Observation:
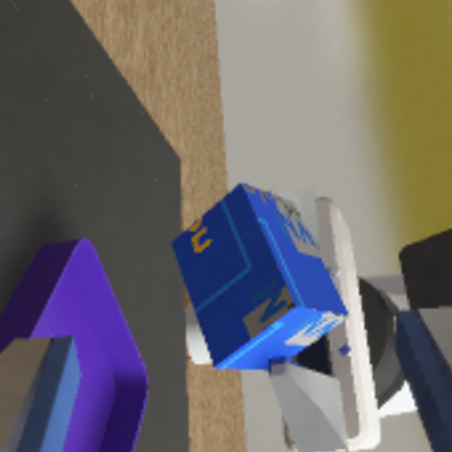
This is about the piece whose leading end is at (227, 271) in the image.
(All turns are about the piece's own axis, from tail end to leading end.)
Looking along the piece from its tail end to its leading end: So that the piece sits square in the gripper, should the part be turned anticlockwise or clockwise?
Anticlockwise
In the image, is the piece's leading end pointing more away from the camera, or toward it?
Toward
